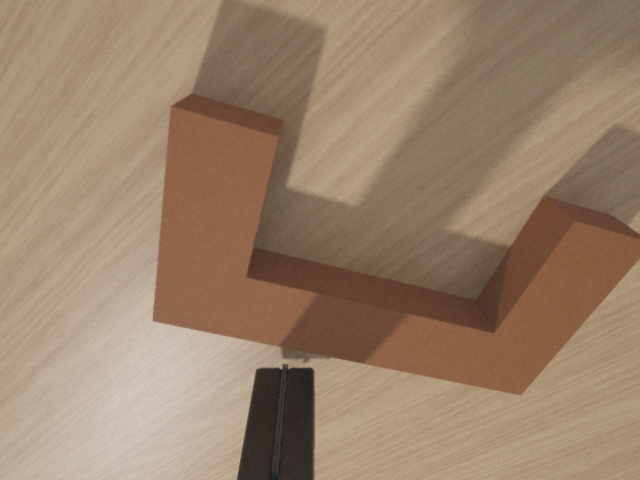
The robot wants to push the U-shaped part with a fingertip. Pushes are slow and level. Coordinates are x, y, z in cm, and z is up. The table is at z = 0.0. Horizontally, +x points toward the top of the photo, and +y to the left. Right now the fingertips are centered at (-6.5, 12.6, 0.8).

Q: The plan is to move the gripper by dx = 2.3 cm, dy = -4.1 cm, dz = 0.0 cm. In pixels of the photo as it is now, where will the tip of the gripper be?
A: (431, 328)

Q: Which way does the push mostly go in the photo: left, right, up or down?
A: right

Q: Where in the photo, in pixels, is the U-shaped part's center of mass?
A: (373, 287)

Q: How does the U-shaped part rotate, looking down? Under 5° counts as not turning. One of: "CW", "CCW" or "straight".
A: CCW
